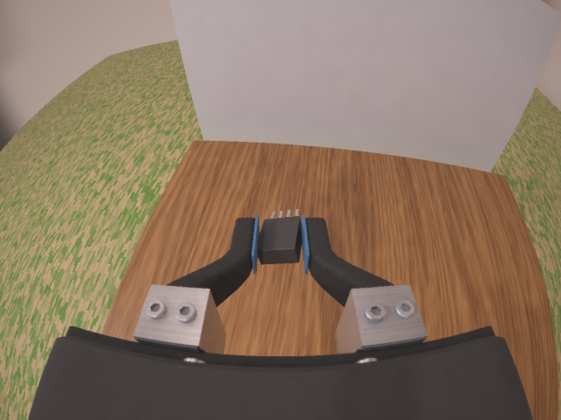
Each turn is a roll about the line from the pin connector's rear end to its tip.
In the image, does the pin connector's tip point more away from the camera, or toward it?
away
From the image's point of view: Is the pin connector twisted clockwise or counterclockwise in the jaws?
counterclockwise
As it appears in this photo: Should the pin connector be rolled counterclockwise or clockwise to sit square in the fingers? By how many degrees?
14° clockwise
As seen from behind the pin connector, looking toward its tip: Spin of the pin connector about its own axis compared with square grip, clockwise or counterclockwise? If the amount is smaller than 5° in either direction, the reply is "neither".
counterclockwise
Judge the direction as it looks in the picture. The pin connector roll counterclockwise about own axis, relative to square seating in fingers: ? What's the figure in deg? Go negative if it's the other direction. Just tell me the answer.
14
